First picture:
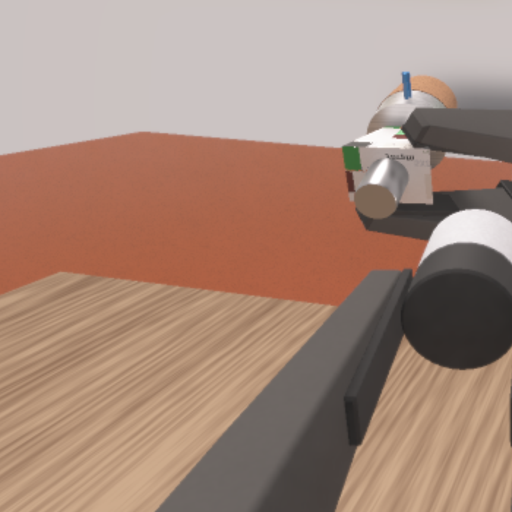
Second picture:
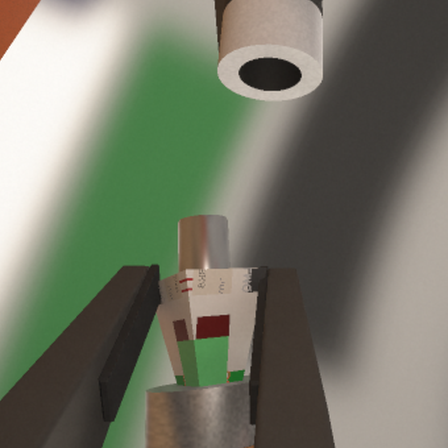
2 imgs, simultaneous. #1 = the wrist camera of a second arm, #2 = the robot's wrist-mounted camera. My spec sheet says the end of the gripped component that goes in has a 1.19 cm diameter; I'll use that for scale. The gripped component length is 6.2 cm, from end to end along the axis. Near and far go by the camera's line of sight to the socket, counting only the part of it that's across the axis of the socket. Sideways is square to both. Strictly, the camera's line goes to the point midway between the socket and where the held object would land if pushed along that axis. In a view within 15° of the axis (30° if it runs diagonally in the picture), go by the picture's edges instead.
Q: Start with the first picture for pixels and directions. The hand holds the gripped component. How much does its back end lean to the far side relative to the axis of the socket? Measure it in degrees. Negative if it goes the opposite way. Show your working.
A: Leading end at (375,201)
50 mm back along its center line: (418,119)
If it were straight, that would be at (418,138)
The difference has a component of 18.1 px to the near side
At about 2.63 px/mm, that's 18.1 / 2.63 = 6.9 mm
Its back end leans asin(6.9 / 50) = 8° that way, so its leading end points to the far side
=> -8
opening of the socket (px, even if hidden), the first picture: (477,253)
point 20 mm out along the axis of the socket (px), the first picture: (487,212)
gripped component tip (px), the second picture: (202,220)
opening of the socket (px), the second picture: (270,75)
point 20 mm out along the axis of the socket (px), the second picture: (265,162)
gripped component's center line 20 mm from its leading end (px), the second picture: (206,309)
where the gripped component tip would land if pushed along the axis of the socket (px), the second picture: (212,128)
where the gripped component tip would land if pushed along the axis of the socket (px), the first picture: (341,249)

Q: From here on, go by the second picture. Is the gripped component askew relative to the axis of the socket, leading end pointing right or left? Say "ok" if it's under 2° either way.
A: left

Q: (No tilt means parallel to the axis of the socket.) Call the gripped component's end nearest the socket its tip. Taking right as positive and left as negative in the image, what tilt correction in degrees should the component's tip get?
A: 8°
